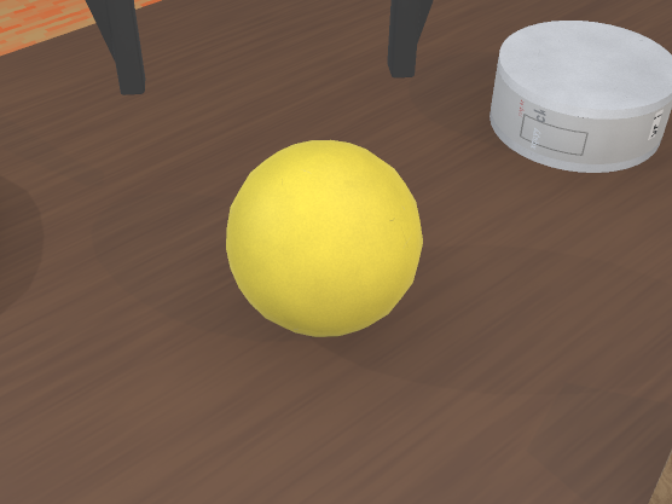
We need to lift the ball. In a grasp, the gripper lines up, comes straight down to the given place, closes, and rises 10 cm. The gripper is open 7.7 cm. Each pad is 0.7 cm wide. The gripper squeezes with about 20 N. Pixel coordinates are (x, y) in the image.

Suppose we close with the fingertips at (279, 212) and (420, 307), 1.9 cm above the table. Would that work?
Yes
